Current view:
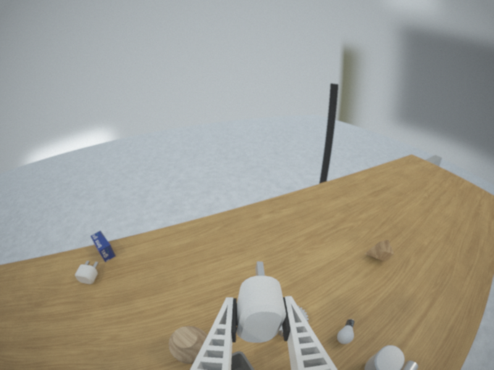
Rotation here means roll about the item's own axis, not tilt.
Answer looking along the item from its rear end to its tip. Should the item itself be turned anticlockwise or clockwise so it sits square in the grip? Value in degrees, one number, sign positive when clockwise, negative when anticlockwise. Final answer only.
-9
